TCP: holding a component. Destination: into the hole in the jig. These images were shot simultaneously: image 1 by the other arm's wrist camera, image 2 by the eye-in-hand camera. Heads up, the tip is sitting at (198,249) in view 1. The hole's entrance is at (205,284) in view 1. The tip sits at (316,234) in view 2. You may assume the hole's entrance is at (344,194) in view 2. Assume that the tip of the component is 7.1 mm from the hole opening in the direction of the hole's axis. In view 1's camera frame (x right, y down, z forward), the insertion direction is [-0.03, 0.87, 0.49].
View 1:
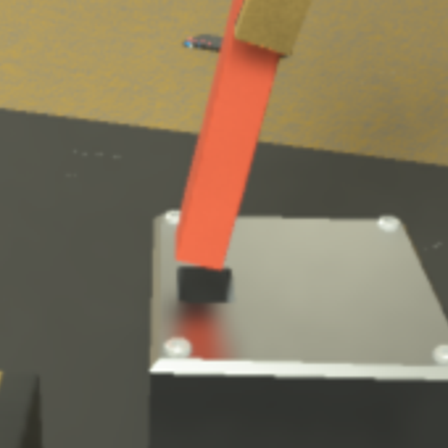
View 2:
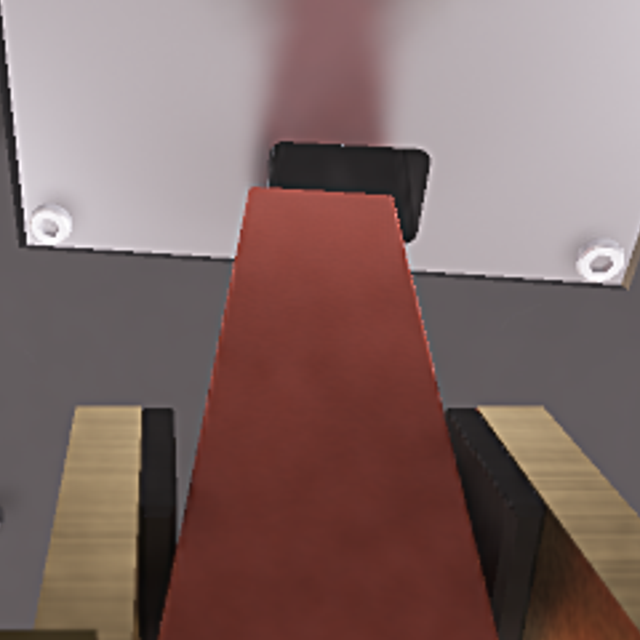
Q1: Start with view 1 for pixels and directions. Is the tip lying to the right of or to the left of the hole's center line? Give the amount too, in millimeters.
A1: 2 mm left

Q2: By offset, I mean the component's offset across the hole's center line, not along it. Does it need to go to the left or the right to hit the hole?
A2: right

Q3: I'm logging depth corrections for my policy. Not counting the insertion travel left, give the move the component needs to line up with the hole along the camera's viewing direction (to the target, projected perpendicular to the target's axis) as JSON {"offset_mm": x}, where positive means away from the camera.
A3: {"offset_mm": -3}

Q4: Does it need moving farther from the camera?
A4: No.

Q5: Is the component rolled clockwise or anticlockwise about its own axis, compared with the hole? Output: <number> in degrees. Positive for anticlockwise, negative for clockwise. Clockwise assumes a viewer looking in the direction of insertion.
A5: 0

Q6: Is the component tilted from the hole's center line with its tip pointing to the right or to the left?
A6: left

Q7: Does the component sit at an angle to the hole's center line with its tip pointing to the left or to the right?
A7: left
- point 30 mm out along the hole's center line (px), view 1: (211,157)
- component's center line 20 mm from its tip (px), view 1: (219,167)
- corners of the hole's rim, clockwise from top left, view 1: (176,265), (231,267), (235,303), (177,302)
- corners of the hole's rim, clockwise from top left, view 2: (270,140), (433,149), (415,245), (263,235)
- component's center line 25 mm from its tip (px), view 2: (316,320)
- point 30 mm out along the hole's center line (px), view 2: (345,337)
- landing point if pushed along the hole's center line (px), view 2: (317,205)
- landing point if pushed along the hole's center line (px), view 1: (197,278)
